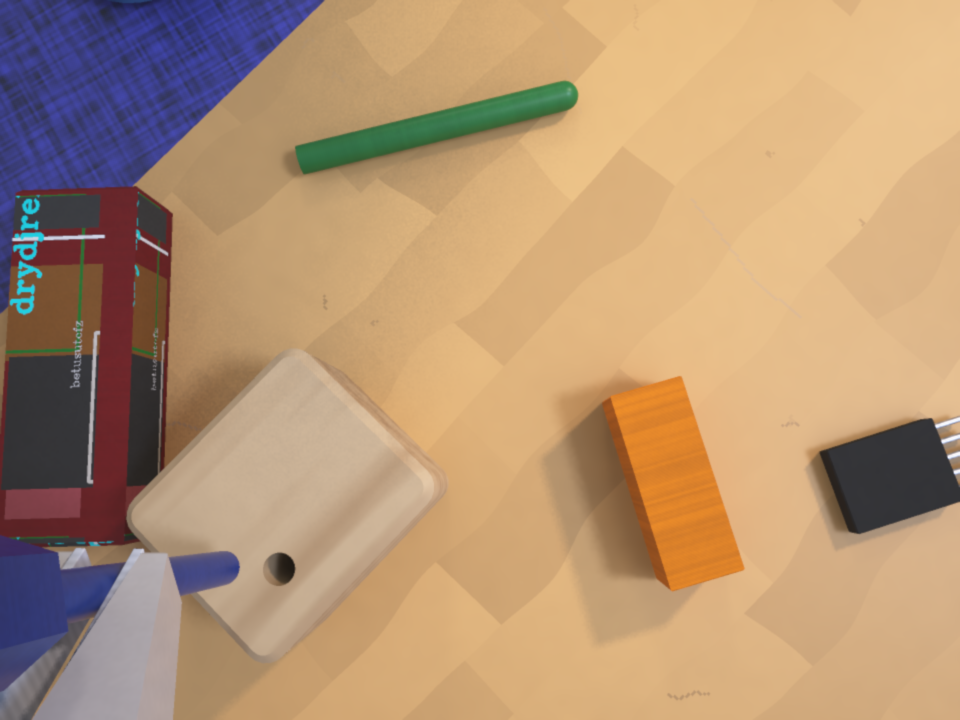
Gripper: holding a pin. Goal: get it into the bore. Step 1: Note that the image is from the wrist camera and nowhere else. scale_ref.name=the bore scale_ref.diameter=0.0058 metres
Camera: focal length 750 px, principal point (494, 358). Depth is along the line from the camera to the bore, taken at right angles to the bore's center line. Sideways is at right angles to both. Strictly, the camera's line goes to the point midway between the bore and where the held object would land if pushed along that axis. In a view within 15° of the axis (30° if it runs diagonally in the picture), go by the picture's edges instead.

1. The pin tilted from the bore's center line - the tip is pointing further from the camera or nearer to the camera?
further

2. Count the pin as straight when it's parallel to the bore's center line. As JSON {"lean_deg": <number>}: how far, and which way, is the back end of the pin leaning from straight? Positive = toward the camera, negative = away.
{"lean_deg": 3}

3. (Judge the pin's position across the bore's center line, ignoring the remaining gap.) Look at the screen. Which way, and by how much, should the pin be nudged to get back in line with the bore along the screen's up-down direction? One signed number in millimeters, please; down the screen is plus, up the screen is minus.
+4 mm

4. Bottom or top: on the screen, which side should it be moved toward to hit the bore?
bottom

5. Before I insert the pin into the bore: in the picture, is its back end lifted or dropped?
Lifted

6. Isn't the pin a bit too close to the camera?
No

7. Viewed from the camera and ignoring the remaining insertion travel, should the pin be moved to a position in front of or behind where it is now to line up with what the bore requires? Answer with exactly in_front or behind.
in_front

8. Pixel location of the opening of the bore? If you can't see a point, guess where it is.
(279, 569)

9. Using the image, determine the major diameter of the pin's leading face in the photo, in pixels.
36

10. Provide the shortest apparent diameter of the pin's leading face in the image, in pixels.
33

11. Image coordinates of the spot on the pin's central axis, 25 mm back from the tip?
(157, 579)

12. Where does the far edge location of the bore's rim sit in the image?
(263, 575)

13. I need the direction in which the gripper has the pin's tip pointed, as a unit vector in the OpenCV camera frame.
[-0.01, 0.21, 0.98]

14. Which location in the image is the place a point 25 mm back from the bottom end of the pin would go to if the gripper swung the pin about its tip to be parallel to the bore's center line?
(150, 594)

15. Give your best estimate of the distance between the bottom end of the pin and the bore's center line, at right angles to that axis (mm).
6
